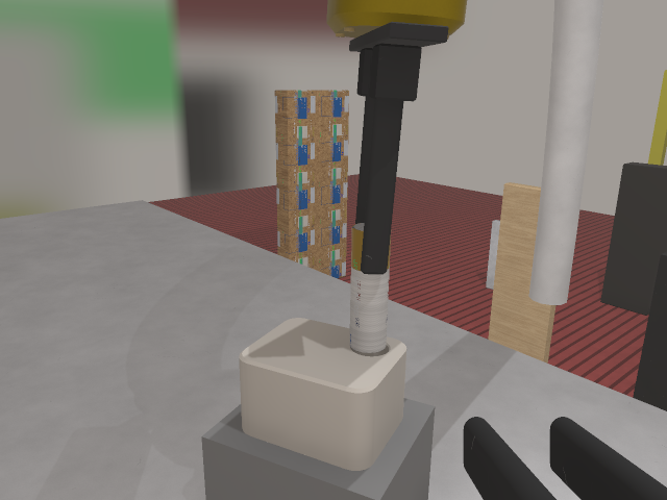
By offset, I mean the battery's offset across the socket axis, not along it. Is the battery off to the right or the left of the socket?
It's off to the left.

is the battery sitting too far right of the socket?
no
